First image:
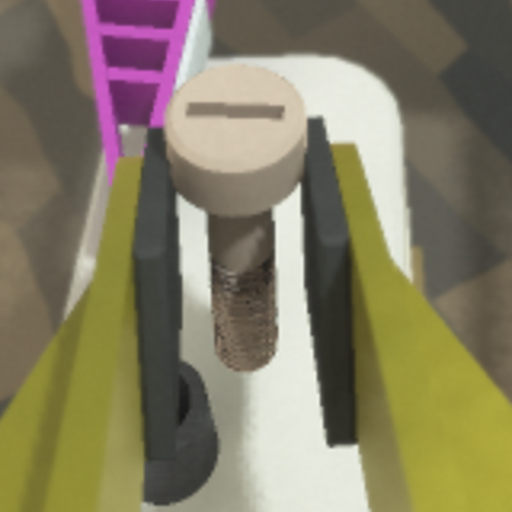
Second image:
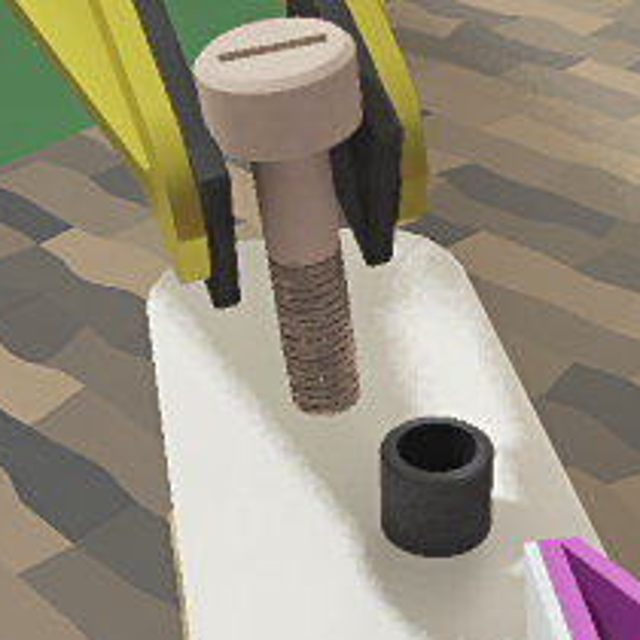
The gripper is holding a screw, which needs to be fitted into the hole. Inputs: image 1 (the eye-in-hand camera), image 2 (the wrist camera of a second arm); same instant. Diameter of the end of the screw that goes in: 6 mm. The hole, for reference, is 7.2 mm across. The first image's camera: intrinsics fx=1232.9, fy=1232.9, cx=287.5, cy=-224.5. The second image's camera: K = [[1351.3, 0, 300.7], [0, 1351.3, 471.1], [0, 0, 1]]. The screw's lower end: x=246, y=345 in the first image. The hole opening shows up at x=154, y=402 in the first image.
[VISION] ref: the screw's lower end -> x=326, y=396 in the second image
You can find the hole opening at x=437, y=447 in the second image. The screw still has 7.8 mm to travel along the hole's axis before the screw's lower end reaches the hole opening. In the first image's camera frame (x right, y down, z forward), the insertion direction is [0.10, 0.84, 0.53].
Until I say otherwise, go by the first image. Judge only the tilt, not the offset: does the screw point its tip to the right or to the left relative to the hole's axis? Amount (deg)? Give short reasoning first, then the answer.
Tip at x=246, y=345
30 mm back along its center line: x=235, y=117
If it were straight, that would be at x=201, y=122
The difference has a component of 34.1 px to the right
At about 12.57 px/mm, that's 34.1 / 12.57 = 2.7 mm
Its top leans asin(2.7 / 30) = 5° that way, so its tip points to the left
So: 5° left
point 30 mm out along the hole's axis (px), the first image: x=96, y=199
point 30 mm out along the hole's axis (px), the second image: x=442, y=132
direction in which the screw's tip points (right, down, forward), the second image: [0.13, 0.75, 0.65]
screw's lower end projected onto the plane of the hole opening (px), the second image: x=330, y=468
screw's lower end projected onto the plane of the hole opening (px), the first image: x=256, y=393
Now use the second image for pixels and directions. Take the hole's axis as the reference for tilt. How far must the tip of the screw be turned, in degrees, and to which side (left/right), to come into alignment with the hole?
5 degrees, left
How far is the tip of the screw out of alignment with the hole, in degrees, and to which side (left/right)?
5 degrees, right
